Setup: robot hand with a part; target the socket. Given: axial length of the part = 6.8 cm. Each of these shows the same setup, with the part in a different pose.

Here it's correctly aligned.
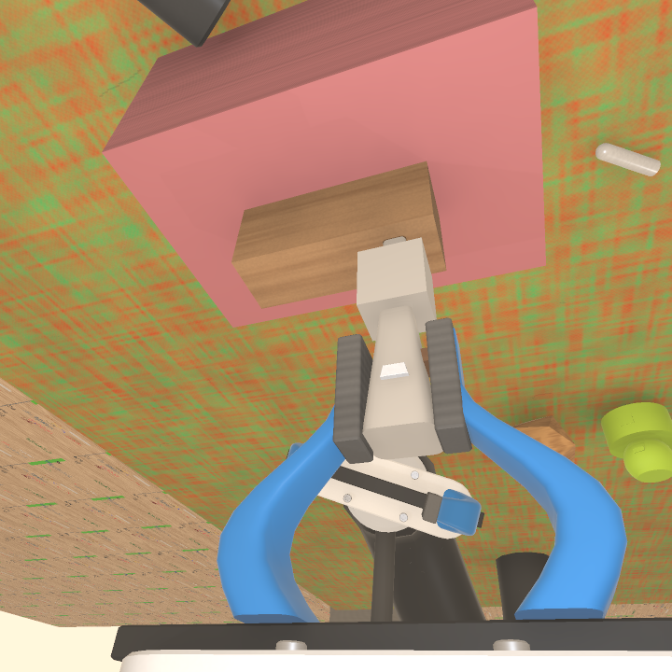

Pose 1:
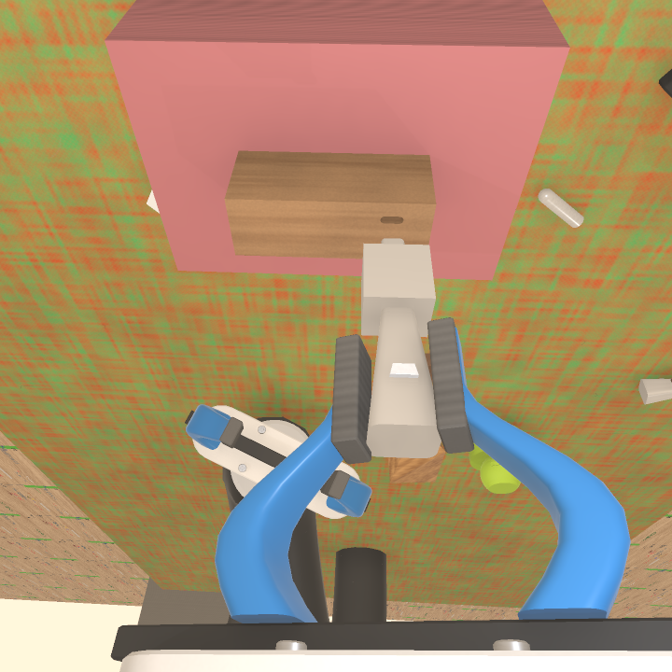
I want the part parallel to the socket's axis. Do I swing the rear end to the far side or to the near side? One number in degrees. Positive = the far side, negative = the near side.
0
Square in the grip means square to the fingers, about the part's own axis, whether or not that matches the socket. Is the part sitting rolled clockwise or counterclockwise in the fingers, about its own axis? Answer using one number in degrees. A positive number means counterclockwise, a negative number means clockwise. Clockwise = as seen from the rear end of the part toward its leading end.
-19
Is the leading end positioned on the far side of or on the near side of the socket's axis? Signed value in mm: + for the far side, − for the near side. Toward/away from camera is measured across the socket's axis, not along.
0
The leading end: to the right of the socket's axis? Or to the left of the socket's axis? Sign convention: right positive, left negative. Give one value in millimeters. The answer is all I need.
0
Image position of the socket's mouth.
(391, 220)
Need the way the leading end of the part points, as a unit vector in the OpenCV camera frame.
[0.04, -0.78, 0.63]

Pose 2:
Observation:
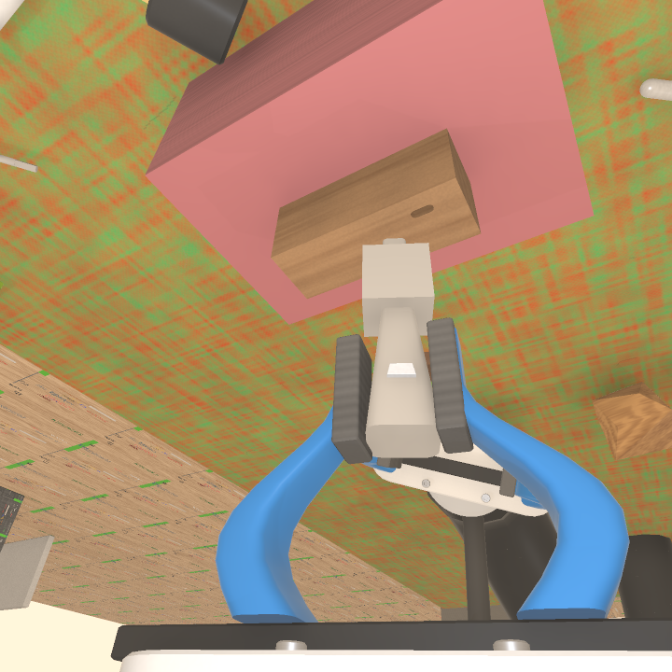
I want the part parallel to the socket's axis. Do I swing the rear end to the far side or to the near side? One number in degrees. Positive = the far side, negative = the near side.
0
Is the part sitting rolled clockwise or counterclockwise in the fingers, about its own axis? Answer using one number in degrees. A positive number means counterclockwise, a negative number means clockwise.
-14
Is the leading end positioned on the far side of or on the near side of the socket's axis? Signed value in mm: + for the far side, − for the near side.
+3
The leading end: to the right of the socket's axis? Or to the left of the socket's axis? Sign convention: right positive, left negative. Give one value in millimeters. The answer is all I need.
-9
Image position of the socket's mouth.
(422, 211)
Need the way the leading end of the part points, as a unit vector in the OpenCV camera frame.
[0.05, -0.78, 0.63]

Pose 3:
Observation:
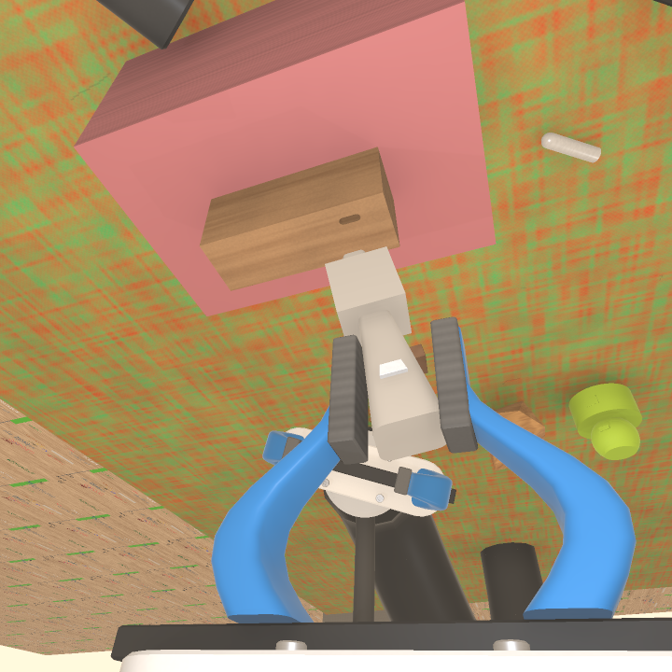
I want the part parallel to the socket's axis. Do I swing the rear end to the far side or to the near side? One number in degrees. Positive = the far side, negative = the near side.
+3
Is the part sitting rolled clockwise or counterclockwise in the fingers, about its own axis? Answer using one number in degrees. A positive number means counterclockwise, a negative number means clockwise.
-7
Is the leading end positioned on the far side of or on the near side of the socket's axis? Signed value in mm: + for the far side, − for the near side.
+1
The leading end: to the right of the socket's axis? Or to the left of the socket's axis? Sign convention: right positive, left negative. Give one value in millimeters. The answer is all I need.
+1
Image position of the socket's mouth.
(349, 219)
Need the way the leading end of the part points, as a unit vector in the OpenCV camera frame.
[-0.16, -0.71, 0.69]

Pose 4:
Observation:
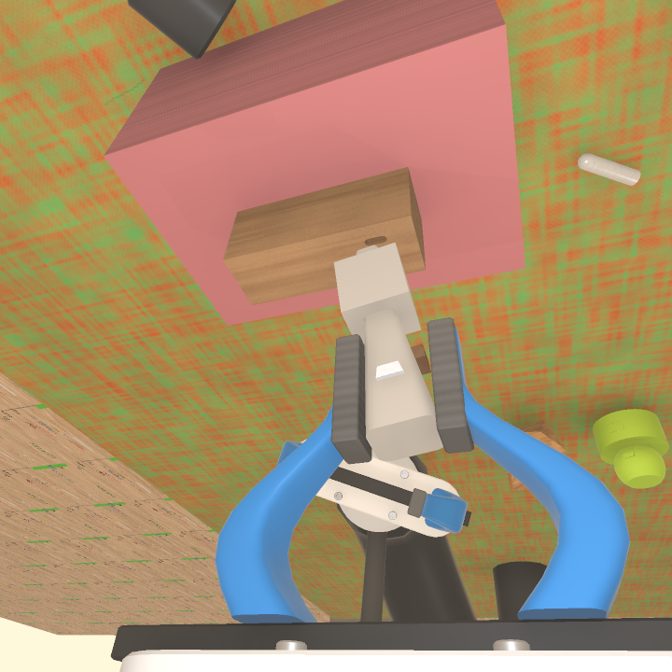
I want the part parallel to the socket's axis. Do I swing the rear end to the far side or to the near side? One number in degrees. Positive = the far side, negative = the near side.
+2
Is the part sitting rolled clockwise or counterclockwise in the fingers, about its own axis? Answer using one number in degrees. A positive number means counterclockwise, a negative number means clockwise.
0
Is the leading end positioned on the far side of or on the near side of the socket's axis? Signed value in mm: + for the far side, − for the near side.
-3
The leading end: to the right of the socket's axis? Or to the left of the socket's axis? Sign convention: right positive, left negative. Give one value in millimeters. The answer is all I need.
-3
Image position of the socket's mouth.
(375, 240)
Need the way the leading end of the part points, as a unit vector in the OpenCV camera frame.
[-0.08, -0.73, 0.68]

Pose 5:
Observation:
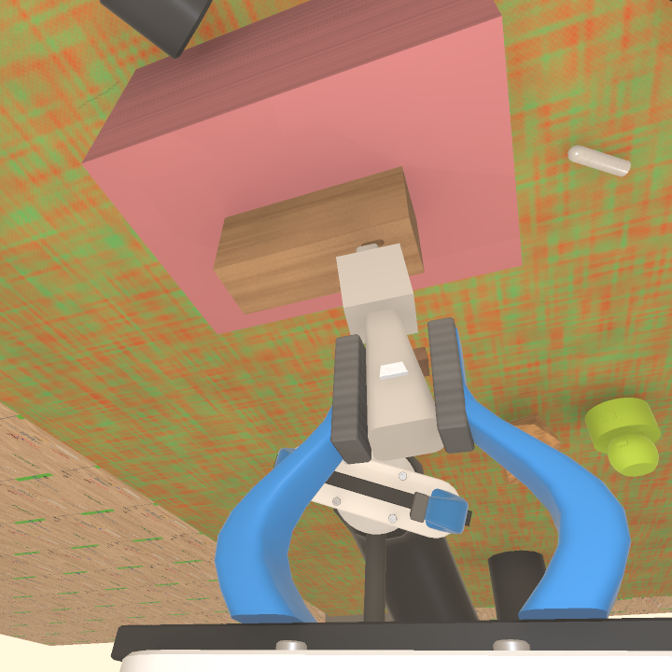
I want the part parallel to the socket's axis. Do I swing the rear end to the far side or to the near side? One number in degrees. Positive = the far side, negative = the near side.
+1
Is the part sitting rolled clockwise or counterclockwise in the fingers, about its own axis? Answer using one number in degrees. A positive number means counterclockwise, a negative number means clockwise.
-8
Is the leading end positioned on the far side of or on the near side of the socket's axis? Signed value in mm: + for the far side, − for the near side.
0
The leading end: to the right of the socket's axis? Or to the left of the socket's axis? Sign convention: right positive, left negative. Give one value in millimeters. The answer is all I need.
-2
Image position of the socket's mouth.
(372, 244)
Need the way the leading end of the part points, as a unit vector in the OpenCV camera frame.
[-0.08, -0.75, 0.66]

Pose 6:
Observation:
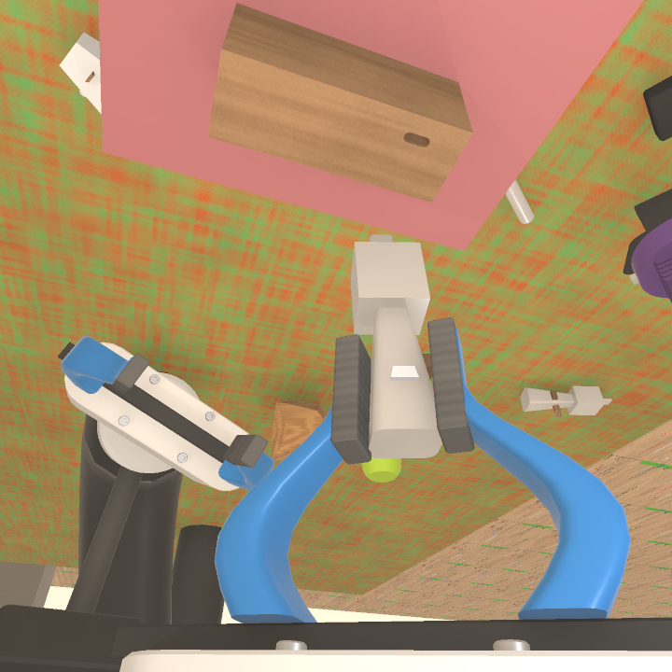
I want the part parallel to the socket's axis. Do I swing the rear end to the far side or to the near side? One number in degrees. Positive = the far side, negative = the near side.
-2
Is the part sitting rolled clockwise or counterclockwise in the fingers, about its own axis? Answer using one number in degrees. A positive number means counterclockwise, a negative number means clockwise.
-22
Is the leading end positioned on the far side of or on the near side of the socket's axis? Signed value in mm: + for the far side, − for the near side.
+28
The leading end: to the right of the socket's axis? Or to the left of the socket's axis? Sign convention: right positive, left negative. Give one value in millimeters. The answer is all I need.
-13
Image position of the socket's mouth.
(416, 139)
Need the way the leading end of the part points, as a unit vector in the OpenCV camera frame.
[-0.02, -0.80, 0.60]

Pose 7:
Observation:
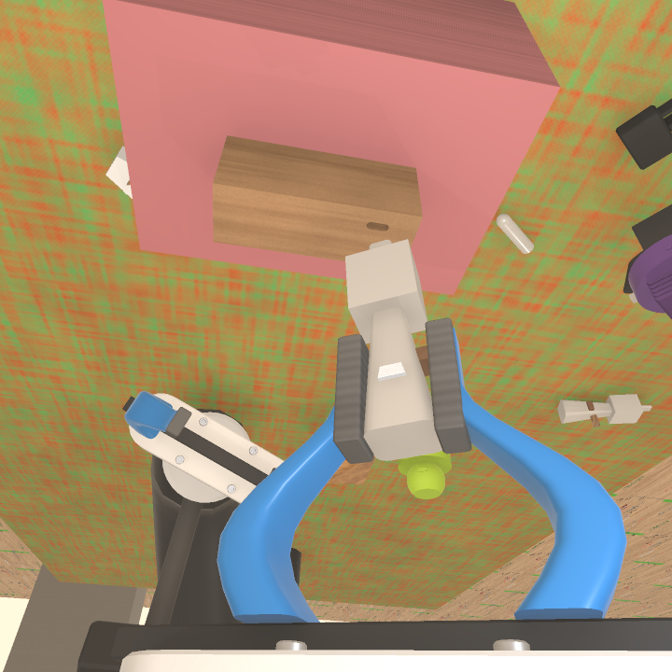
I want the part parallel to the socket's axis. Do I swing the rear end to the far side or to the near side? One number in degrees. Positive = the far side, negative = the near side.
+1
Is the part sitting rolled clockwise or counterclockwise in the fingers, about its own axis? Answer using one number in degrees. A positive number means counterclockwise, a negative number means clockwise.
0
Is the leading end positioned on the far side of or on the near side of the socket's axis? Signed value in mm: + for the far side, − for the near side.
-2
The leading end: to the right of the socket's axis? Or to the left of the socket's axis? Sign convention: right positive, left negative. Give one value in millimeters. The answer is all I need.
+1
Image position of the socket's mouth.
(377, 226)
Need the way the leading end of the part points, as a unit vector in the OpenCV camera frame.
[-0.02, -0.76, 0.65]
